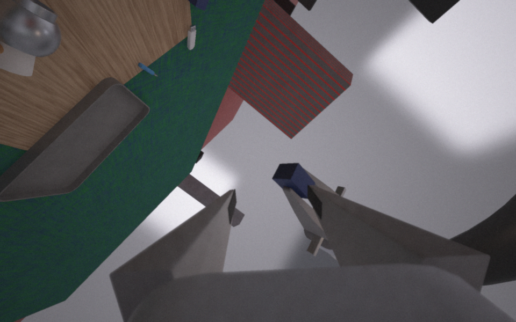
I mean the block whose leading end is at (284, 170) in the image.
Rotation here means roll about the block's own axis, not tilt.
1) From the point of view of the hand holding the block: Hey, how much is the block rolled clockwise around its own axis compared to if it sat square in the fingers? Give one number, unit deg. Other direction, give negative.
+7.5
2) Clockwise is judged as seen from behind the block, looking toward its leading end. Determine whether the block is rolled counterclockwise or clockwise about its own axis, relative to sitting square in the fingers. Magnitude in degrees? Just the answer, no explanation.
7.5° clockwise
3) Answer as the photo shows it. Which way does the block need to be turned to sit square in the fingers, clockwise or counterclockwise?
Clockwise
